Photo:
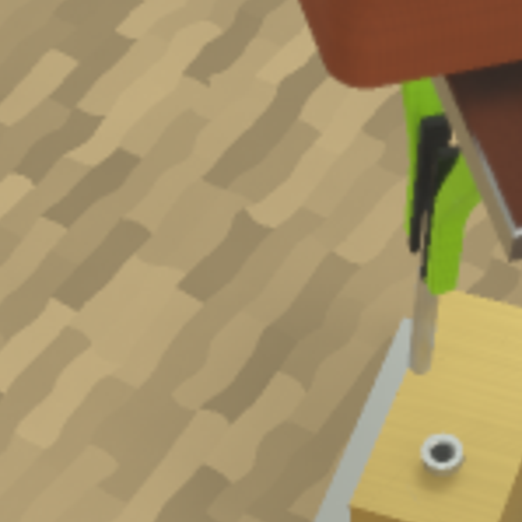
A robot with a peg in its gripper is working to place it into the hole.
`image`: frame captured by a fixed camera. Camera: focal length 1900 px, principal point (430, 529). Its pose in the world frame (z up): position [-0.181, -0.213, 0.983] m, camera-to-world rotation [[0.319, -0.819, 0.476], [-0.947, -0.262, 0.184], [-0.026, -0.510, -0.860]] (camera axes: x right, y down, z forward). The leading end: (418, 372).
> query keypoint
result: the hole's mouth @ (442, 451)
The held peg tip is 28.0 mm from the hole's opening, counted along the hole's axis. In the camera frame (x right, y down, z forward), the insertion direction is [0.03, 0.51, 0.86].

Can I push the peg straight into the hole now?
Not yet. Swing the peg's rear end 5° left, pivoting on its leading end. Move the peg 0.004 m right and 0.001 m away from the camera. Then push it straight in.
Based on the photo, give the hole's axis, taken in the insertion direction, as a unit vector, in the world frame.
[0.00, 0.00, -1.00]
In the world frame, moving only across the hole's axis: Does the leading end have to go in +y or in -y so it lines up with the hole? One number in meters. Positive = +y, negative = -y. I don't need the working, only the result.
-0.003
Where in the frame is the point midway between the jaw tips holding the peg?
(429, 262)
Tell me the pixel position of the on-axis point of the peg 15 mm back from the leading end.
(424, 323)
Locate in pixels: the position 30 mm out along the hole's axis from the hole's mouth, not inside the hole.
(438, 361)
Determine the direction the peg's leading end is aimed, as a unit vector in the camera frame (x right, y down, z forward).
[-0.07, 0.50, 0.86]
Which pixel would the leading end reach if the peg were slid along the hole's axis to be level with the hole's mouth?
(423, 455)
